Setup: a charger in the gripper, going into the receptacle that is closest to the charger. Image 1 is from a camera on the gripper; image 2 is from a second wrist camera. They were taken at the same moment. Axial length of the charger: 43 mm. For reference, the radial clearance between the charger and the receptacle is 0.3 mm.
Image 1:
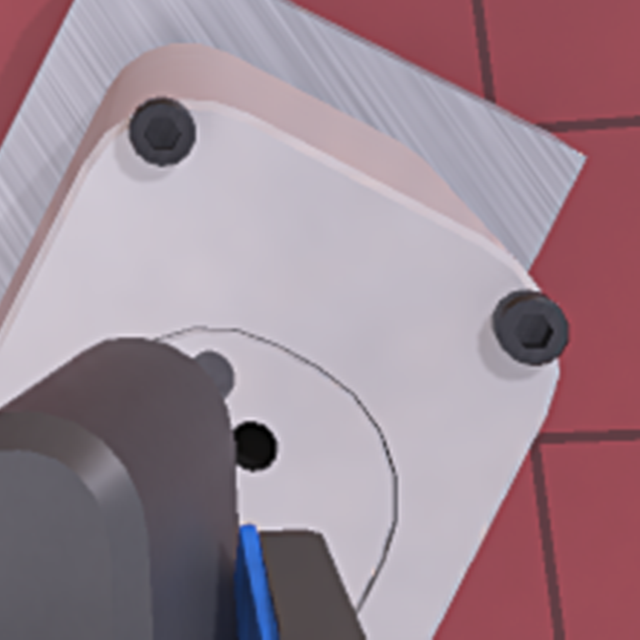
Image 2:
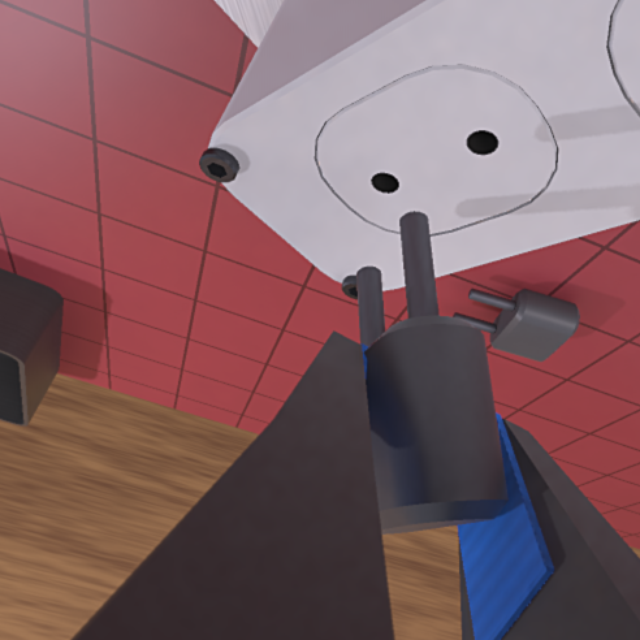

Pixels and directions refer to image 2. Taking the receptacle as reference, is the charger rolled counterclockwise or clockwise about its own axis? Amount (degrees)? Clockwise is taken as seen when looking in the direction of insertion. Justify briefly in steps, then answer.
Across its leading end, its midline runs from [377, 244] to [400, 247]
Matched to the receptacle, that would run from [381, 241] to [396, 249]
So it's rolled about 30° counterclockwise
Answer: 30° counterclockwise

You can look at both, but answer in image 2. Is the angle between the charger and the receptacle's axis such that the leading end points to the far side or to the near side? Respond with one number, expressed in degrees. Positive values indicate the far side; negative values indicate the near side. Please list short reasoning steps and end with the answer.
If it were straight, the charger would be seen about 52° from end-on
It's seen about 62° from end-on
Its back end leans 62 - 52 = 10° to the far side, so its leading end points to the near side
Answer: -10

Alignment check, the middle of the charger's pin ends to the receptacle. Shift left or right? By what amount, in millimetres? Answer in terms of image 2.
3.9 mm right

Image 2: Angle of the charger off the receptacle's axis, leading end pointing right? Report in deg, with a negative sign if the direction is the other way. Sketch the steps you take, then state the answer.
Leading end at [389, 245]
30 mm back along its center line: [404, 431]
If it were straight, that would be at [350, 416]
The difference has a component of 56.6 px right
At about 7.24 px/mm, that's 56.6 / 7.24 = 7.8 mm
Its back end leans asin(7.8 / 30) = 15° that way, so its leading end points left
Answer: -15

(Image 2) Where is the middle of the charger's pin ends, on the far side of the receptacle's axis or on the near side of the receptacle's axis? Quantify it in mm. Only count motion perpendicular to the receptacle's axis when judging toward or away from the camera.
8.8 mm to the far side

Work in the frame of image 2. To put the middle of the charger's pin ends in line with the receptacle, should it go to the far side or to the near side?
near side

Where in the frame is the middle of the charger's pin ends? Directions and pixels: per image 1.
[219, 482]

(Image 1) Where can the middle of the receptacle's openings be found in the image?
[210, 530]

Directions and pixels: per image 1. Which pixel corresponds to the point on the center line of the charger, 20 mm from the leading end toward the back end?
[150, 569]

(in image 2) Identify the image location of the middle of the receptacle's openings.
[431, 164]

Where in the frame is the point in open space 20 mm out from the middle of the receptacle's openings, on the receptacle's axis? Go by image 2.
[412, 259]

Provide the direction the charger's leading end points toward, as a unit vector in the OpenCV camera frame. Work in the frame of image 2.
[-0.07, -0.90, 0.43]

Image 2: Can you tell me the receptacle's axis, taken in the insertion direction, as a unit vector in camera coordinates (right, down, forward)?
[0.17, -0.79, 0.59]

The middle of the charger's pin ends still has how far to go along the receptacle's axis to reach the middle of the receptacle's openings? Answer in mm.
11.3 mm

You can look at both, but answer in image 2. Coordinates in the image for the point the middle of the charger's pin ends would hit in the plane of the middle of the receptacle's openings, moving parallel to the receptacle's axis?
[400, 196]

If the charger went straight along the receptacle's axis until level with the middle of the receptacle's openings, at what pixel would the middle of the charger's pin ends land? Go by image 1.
[215, 432]
